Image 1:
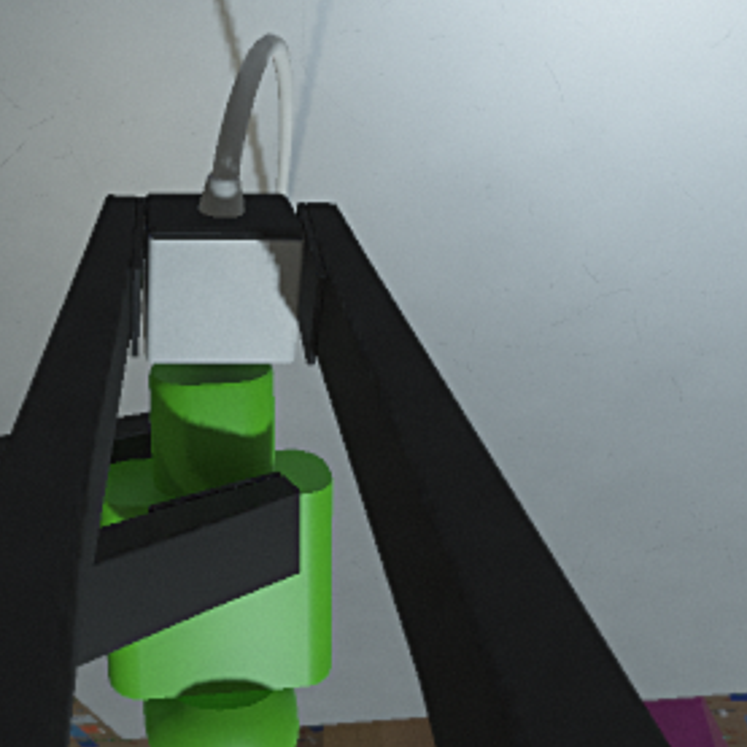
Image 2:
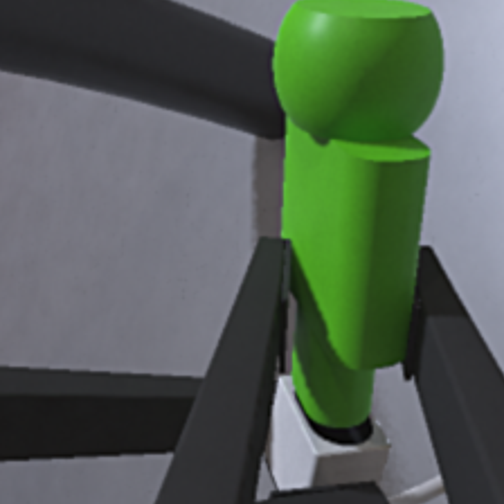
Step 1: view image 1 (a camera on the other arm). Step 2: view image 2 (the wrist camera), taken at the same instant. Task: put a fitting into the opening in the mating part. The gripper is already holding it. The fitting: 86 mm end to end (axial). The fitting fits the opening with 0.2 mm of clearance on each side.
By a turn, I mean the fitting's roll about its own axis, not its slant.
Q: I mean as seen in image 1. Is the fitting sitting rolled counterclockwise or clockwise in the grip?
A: clockwise
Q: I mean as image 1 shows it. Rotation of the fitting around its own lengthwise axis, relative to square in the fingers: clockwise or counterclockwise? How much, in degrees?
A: clockwise, 18°
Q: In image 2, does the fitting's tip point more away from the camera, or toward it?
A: away
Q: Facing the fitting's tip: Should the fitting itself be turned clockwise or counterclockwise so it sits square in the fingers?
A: counterclockwise
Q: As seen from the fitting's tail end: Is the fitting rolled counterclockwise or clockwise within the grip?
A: counterclockwise
